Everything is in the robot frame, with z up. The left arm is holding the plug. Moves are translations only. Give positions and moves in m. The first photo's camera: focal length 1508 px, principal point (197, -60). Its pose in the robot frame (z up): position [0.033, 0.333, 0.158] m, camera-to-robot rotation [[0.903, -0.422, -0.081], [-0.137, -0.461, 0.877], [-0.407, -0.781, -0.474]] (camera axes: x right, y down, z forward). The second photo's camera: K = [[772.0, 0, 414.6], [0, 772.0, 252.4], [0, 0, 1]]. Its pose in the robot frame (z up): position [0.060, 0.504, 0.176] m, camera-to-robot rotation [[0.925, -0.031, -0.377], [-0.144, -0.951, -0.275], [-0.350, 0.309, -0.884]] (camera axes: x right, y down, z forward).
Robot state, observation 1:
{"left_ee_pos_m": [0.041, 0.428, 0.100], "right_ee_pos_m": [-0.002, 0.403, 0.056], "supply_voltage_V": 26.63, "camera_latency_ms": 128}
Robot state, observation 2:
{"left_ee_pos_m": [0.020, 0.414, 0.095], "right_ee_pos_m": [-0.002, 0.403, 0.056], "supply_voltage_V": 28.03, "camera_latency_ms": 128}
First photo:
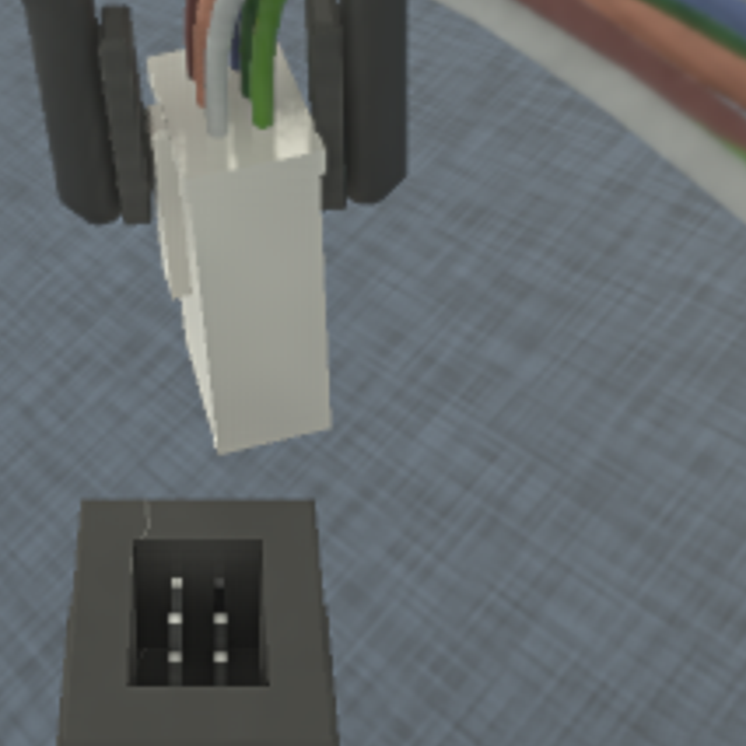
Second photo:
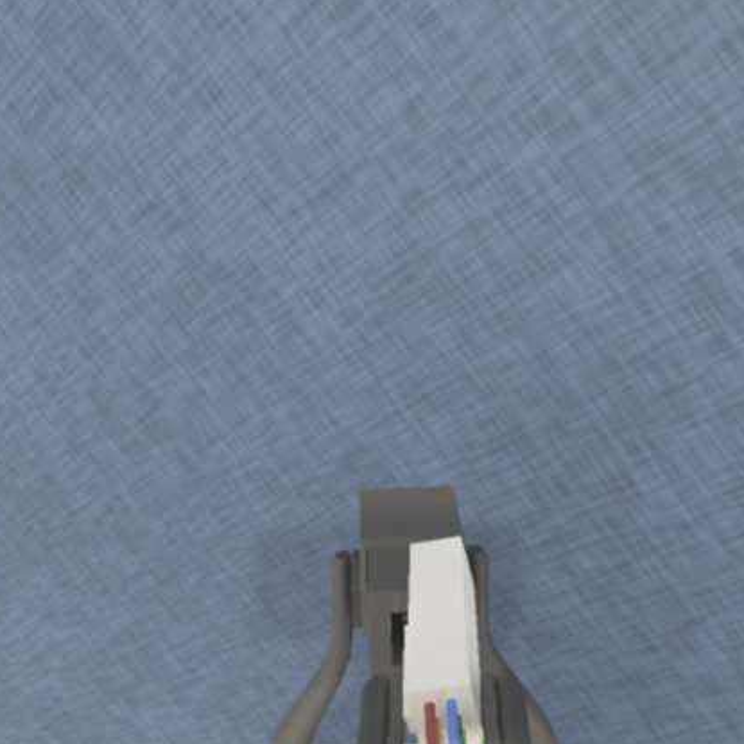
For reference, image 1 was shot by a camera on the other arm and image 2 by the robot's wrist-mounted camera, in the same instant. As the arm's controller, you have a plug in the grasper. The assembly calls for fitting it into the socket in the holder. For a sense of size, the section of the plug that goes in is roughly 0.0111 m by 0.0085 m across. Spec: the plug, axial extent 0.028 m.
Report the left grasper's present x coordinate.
0.020
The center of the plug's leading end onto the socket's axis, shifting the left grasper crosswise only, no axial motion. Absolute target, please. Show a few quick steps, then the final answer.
Now at [0.020, 0.414, 0.095]
Move by [-0.006, -0.017, 0.003]
x: 0.020 - 0.006 = 0.014
y: 0.414 - 0.017 = 0.397
z: 0.095 + 0.003 = 0.098
Answer: [0.014, 0.397, 0.098]
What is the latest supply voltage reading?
28.03 V
